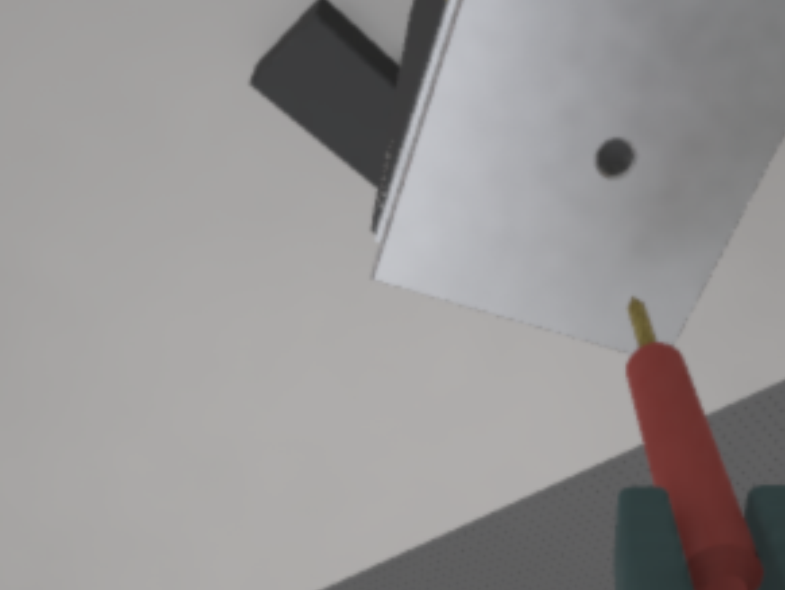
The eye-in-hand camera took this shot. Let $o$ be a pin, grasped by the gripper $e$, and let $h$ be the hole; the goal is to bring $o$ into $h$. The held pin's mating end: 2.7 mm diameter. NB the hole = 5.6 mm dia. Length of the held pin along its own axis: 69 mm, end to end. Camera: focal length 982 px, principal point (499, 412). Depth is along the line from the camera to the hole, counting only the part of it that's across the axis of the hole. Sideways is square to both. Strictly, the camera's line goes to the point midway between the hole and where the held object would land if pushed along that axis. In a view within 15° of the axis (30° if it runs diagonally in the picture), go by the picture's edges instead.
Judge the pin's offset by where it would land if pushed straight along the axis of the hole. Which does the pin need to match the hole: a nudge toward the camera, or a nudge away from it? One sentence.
It needs a nudge toward the camera.

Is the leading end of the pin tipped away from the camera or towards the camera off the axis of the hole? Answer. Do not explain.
Away

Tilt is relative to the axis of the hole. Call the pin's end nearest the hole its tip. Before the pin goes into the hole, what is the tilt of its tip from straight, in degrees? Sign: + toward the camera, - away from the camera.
-5°
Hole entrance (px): (615, 158)
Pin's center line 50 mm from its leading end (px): (690, 479)
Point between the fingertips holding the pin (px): (703, 529)
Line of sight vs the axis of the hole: 22°
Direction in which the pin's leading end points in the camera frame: [-0.01, -0.50, 0.87]
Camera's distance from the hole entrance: 15.4 cm
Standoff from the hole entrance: 10.2 mm
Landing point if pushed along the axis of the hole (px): (622, 268)
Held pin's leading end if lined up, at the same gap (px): (627, 184)
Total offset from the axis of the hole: 18.4 mm
